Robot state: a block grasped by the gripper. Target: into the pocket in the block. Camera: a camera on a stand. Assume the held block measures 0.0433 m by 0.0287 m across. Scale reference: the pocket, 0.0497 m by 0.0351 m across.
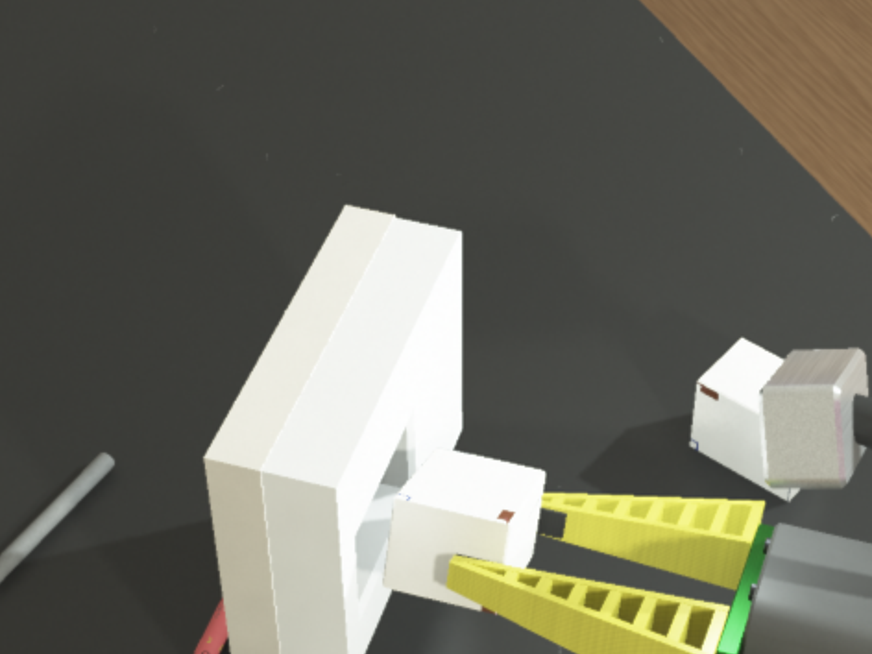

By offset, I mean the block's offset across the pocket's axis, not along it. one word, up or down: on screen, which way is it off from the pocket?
up
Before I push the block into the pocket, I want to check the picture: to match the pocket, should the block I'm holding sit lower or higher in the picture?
lower
